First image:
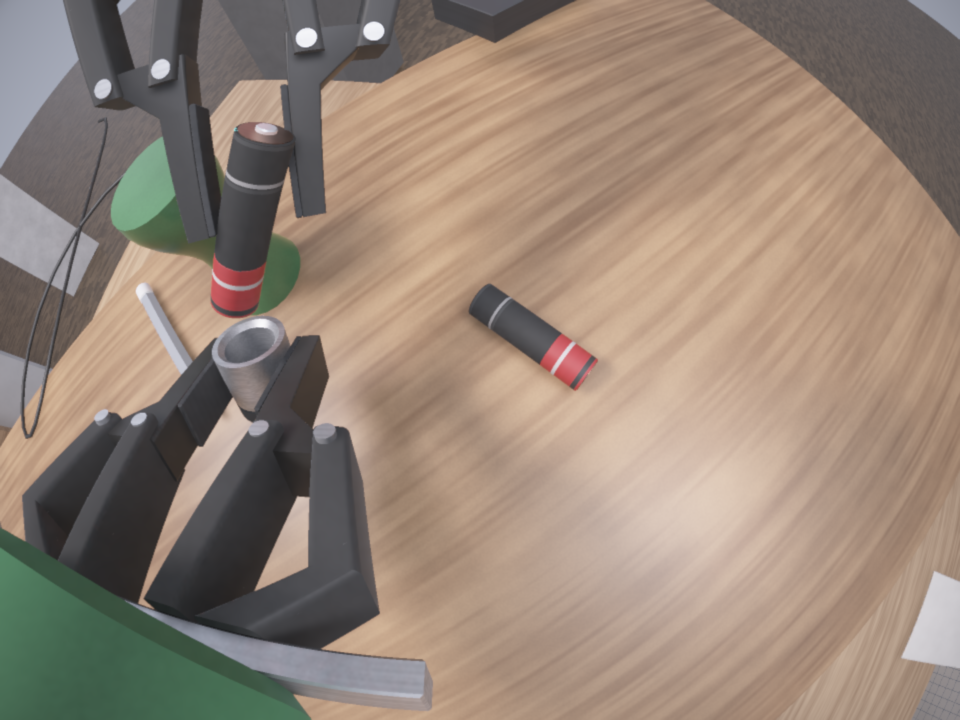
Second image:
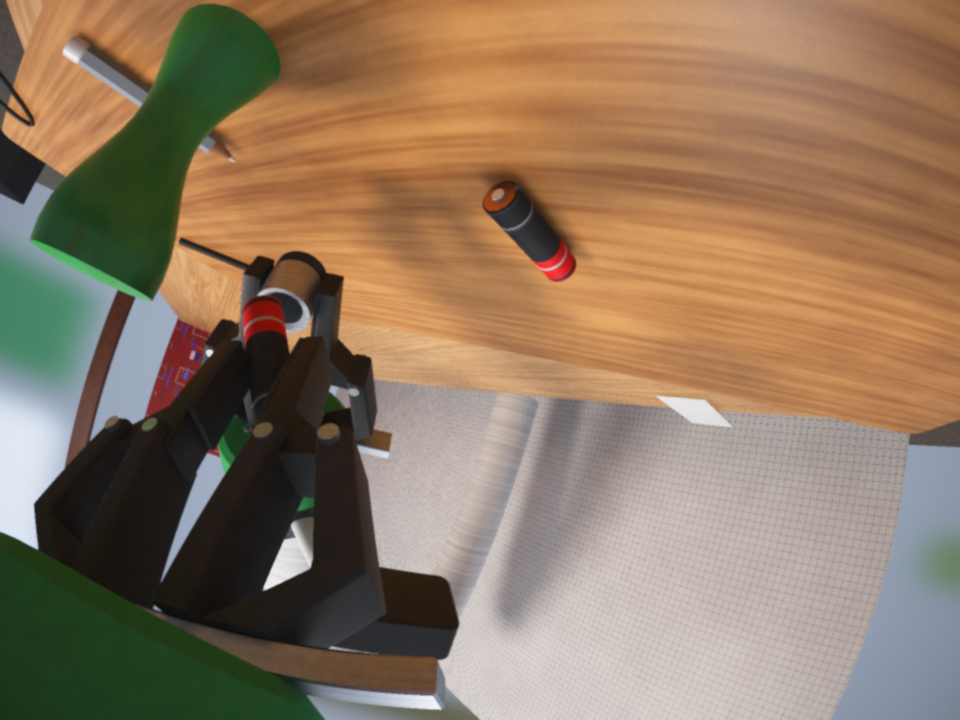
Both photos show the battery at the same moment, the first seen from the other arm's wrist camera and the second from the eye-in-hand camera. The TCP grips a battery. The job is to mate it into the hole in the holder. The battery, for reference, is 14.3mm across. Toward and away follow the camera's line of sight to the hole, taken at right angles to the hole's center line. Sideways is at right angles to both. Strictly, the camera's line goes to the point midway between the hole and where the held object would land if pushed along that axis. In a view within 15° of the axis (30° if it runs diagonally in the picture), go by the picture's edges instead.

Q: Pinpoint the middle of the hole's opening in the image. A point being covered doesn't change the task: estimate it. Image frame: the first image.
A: [247, 340]
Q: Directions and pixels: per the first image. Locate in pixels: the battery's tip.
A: [234, 301]
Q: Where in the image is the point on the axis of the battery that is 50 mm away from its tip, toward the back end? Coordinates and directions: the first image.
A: [265, 132]
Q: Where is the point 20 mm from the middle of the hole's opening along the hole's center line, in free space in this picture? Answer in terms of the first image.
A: [223, 279]
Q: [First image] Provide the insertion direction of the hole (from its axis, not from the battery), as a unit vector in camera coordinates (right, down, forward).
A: [0.01, 0.74, 0.67]
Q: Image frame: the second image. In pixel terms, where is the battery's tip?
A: [262, 309]
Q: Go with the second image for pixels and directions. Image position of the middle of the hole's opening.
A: [282, 311]
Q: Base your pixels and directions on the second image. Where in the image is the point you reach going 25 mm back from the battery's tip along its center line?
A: [269, 366]
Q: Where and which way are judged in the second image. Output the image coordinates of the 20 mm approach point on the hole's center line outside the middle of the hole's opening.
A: [263, 351]
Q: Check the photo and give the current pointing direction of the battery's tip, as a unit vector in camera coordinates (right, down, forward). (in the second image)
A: [-0.38, -0.77, 0.51]
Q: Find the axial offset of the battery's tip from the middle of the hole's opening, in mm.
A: 8 mm
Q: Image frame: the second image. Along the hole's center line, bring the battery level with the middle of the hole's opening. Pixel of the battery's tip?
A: [270, 294]
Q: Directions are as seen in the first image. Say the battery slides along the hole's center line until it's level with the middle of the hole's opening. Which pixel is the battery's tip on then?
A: [243, 324]
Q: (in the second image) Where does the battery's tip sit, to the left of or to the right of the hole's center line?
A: left
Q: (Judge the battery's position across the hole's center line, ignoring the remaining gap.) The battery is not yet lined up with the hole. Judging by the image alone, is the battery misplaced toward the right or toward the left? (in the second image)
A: Toward the left
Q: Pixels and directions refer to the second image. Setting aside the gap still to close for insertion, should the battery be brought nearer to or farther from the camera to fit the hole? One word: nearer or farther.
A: farther
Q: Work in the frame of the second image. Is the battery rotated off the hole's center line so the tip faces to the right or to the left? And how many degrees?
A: left, 24.6 deg
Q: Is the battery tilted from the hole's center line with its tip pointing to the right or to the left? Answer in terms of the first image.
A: left
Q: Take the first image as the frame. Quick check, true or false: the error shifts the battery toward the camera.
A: False
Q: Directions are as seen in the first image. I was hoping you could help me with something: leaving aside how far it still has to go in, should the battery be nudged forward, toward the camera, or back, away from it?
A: forward
